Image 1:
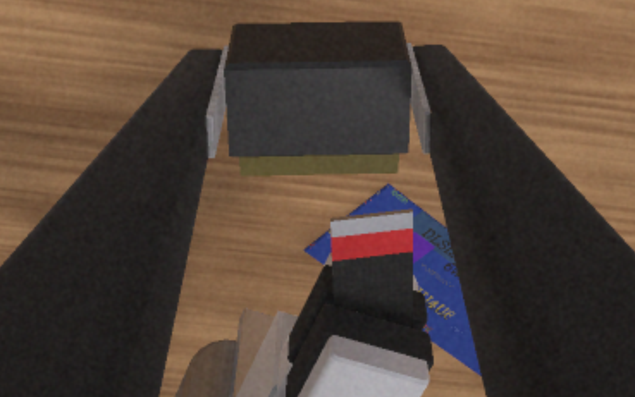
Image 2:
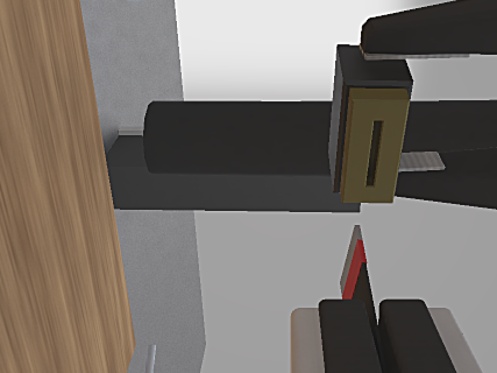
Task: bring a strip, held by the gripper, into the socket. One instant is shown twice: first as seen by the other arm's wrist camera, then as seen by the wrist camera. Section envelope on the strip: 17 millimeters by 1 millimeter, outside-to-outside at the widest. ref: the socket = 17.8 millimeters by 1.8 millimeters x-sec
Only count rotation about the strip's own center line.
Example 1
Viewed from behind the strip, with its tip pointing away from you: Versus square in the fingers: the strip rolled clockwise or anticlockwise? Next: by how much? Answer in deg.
Clockwise, 7°
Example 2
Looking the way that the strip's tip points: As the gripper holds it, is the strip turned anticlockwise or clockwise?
Clockwise
